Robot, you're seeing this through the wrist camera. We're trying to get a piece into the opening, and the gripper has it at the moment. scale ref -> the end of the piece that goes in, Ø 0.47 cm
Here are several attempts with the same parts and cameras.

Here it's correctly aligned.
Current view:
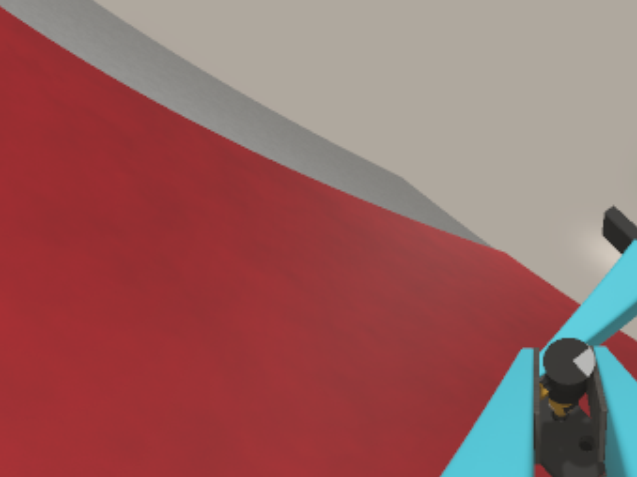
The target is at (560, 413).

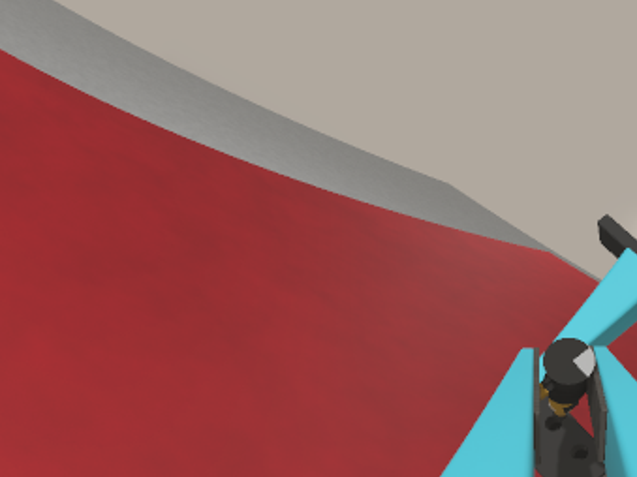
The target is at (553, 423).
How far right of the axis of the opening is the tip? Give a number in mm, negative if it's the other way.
3.0
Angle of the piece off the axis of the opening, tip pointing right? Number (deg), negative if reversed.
-7
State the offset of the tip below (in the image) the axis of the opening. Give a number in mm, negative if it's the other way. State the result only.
-2.2
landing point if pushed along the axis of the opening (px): (561, 417)

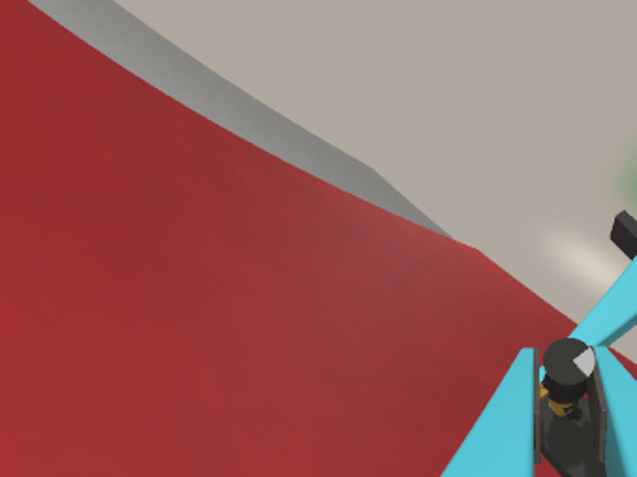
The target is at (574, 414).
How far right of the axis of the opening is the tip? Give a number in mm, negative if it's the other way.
-5.0
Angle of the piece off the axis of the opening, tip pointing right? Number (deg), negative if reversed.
5
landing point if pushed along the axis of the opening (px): (559, 414)

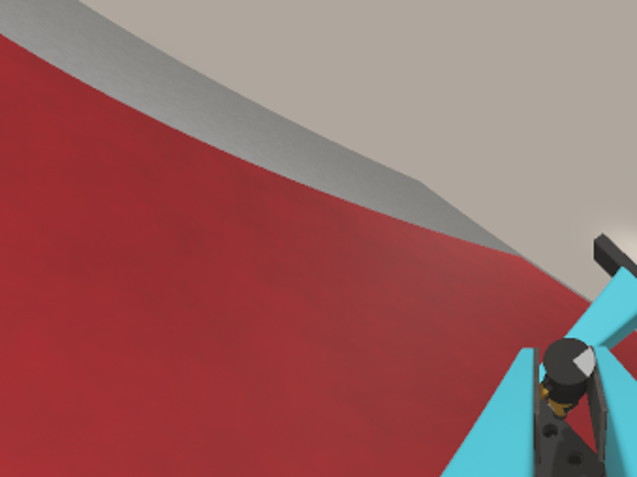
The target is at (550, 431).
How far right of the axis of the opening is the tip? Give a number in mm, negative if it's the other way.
3.9
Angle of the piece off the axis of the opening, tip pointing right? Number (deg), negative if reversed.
-3
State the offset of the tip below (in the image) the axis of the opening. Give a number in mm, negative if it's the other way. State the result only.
-2.8
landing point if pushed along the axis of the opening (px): (560, 423)

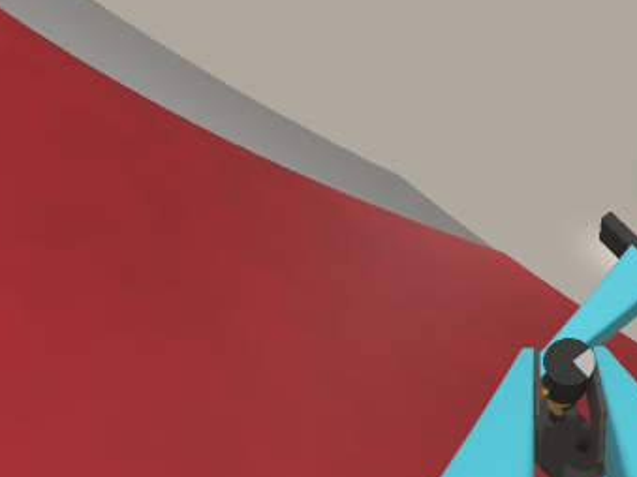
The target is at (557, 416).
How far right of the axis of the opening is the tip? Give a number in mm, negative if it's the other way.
0.3
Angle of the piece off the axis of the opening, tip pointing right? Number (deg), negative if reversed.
0
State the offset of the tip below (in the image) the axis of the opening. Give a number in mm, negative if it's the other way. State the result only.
0.0
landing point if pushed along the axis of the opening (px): (558, 415)

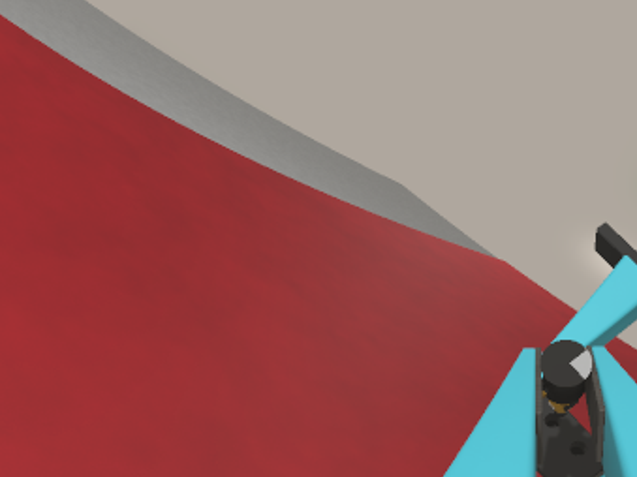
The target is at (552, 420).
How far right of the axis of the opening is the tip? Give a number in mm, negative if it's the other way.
2.6
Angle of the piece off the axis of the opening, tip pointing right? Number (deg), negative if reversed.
1
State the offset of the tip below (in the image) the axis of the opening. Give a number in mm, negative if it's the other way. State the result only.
-1.1
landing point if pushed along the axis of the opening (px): (560, 417)
